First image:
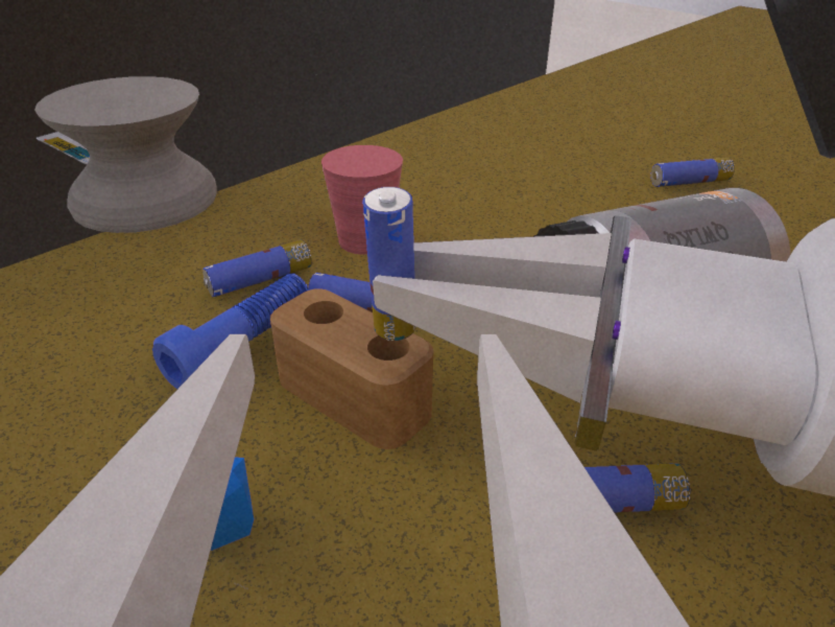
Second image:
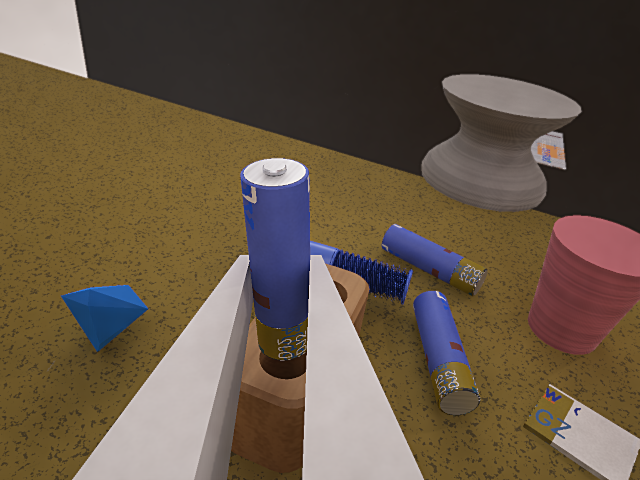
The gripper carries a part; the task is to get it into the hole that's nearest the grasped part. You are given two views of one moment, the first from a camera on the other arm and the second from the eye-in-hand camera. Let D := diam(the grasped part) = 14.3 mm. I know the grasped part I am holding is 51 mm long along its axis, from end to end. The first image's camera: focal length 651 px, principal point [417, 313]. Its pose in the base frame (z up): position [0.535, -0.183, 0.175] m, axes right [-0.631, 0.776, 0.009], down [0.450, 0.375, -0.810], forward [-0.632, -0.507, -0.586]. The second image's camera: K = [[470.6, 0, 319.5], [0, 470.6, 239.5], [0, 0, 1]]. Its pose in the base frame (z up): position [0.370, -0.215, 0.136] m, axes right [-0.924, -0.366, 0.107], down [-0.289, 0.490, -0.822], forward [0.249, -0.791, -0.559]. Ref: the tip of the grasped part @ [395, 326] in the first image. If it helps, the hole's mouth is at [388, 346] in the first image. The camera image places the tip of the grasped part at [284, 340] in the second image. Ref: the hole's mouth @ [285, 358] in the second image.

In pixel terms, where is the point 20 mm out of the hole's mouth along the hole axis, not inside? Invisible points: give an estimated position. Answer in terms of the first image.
[387, 299]
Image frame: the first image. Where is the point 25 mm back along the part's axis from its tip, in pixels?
[391, 268]
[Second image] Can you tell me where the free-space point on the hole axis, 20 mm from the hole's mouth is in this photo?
[290, 305]
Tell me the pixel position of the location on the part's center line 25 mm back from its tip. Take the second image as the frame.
[280, 266]
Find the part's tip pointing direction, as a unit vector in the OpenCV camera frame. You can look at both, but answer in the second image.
[0.00, 0.83, 0.56]
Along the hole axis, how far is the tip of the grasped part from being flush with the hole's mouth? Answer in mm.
9.8 mm
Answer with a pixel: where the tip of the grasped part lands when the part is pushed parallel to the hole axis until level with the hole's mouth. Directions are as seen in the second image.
[282, 365]
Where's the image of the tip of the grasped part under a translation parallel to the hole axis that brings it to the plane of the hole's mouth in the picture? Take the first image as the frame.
[395, 349]
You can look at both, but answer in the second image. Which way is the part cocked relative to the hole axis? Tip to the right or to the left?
right
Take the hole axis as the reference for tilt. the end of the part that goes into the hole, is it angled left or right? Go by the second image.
right
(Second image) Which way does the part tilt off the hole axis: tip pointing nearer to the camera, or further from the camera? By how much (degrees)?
0 degrees
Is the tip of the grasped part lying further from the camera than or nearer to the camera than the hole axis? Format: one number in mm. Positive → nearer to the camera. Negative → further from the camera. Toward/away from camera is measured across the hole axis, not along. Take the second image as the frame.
2.8
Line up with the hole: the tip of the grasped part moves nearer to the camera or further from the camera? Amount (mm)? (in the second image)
further, 2.8 mm
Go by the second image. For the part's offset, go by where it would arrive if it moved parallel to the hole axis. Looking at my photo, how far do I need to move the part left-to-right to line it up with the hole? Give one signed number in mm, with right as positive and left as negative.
+0.6 mm
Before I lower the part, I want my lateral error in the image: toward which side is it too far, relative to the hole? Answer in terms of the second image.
The left.
